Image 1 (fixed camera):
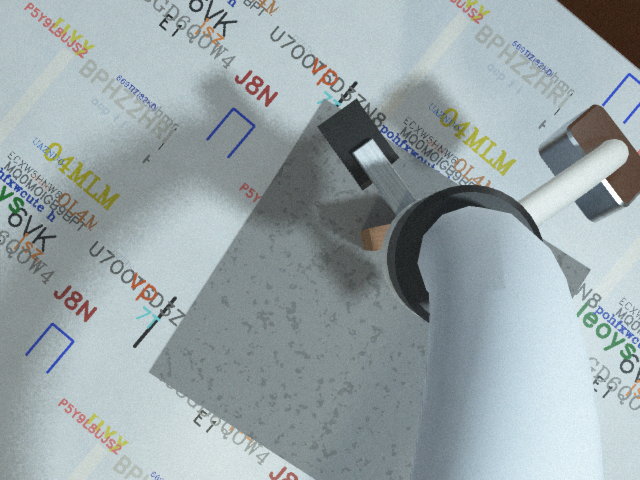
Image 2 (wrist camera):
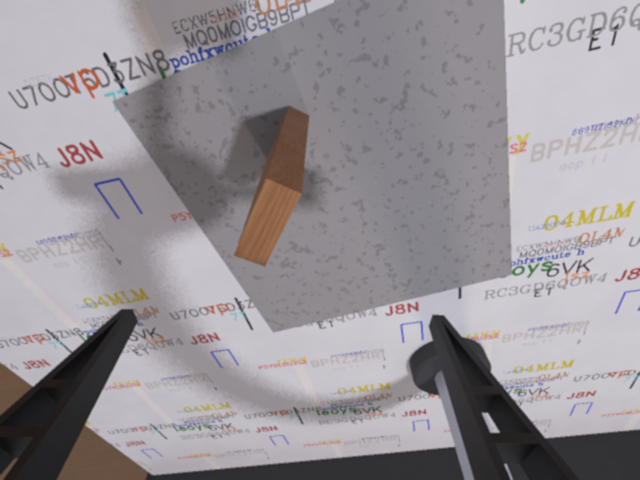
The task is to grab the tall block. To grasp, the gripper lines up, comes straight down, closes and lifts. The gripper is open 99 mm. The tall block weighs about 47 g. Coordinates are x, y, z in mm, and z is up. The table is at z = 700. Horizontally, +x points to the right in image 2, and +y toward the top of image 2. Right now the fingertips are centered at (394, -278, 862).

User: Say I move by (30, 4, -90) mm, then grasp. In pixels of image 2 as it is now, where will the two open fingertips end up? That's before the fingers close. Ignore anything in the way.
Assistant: (263, 184) and (442, 188)

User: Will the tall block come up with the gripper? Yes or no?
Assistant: No

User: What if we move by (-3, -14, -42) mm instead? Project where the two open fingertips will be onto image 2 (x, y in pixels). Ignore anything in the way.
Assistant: (181, 266) and (394, 270)

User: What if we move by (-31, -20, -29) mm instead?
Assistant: (108, 295) and (333, 299)

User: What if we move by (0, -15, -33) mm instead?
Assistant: (181, 280) and (404, 284)

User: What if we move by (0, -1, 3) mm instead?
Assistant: (132, 323) and (432, 328)
